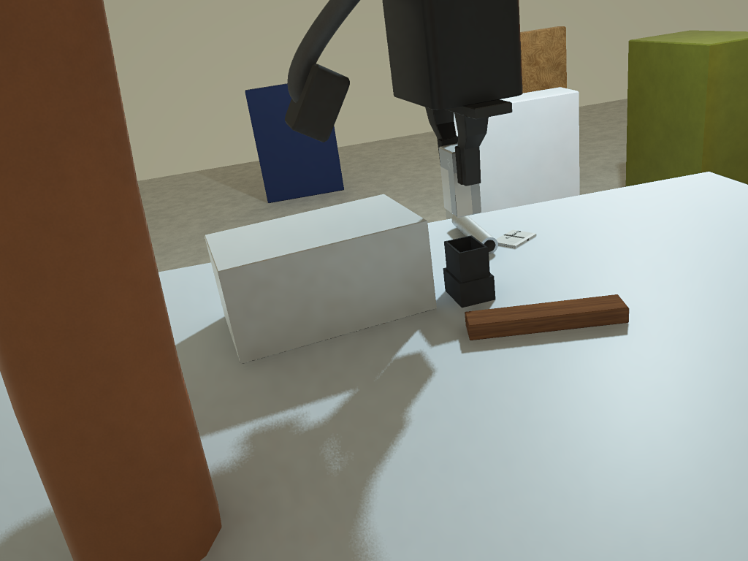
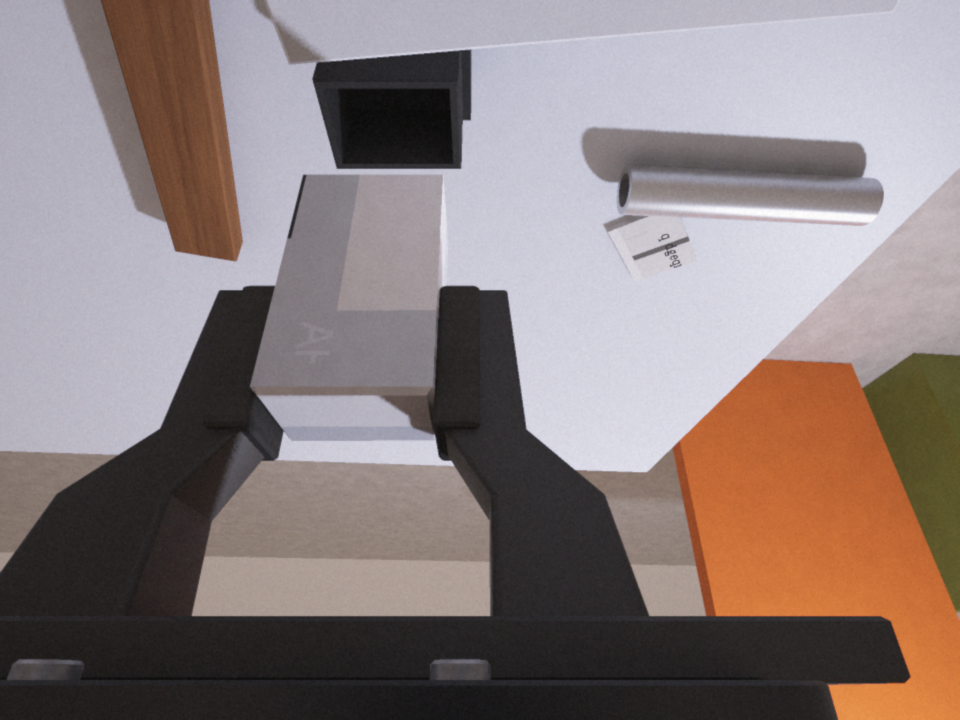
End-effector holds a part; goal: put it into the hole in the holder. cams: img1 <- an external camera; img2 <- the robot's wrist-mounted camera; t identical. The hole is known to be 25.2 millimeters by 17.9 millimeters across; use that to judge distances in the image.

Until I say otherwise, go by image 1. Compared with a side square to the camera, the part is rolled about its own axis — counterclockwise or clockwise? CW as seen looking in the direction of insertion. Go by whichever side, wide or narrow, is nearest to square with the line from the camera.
Counterclockwise
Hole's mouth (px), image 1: x=465, y=244
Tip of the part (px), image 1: x=462, y=211
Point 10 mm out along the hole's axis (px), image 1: x=464, y=230
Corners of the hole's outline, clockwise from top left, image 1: x=447, y=241, x=470, y=236, x=484, y=246, x=460, y=252
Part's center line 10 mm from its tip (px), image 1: x=461, y=197
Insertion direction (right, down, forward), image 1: [0.13, 0.91, 0.39]
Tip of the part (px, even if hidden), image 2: x=381, y=208
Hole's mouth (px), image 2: x=392, y=128
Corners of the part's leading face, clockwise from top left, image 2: x=310, y=175, x=438, y=175, x=443, y=237, x=330, y=237
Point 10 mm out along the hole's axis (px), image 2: x=388, y=159
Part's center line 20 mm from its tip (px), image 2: x=370, y=291
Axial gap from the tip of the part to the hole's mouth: 2.42 cm
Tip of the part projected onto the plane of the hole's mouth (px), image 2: x=392, y=128
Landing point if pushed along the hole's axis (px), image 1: x=465, y=244
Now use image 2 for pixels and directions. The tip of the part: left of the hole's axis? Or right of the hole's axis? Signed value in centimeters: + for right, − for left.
-0.01
